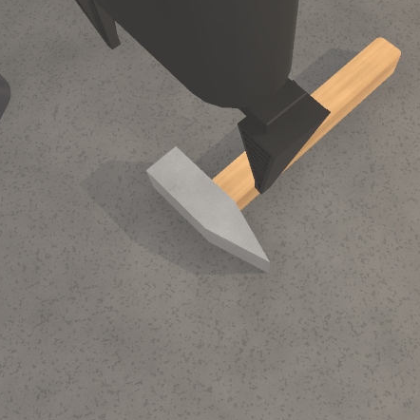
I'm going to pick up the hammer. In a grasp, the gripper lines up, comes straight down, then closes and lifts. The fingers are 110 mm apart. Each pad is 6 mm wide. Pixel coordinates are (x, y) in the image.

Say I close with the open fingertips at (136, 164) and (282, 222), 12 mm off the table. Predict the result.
It's held firmly, and lifts cleanly.
